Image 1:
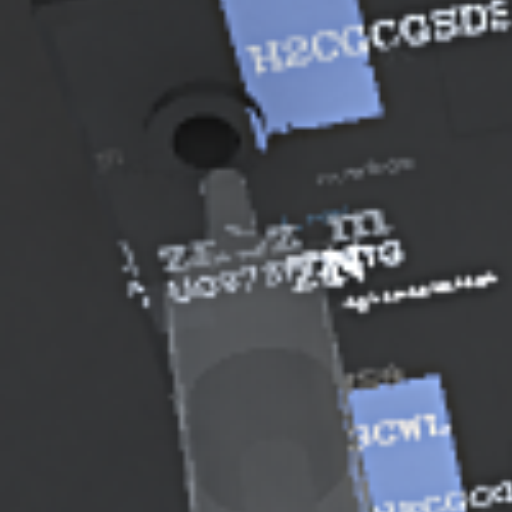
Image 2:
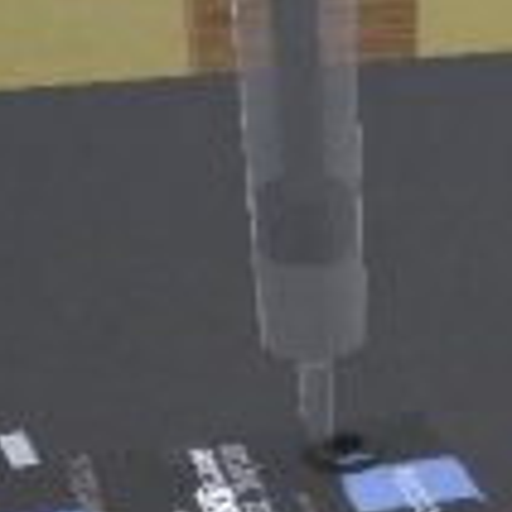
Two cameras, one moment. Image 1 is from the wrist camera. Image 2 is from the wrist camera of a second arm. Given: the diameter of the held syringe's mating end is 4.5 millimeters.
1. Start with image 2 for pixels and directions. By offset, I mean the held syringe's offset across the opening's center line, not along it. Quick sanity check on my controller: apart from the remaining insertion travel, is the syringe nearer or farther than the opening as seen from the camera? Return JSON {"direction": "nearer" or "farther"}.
{"direction": "nearer"}
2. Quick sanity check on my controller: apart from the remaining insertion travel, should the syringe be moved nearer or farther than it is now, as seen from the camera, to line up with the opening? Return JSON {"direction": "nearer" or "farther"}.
{"direction": "farther"}
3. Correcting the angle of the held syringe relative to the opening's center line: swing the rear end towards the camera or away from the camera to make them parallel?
away
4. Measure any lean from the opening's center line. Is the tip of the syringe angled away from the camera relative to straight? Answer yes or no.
yes
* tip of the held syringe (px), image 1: (223, 184)
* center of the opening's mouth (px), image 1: (205, 142)
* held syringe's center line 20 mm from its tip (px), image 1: (252, 346)
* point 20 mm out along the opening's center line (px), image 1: (207, 301)
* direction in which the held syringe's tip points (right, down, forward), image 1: [-0.11, -0.73, 0.68]
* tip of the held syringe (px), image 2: (319, 435)
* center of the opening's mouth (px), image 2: (343, 443)
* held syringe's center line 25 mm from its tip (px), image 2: (308, 254)
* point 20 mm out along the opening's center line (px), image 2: (336, 296)
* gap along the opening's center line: 2.0 mm
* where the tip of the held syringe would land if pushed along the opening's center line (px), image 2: (320, 449)
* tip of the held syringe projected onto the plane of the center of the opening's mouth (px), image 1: (223, 170)
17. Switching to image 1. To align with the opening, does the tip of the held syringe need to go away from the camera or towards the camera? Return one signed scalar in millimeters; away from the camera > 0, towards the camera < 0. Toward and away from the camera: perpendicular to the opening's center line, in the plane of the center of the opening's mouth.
-3.0
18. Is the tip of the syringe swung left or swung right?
It's swung left.
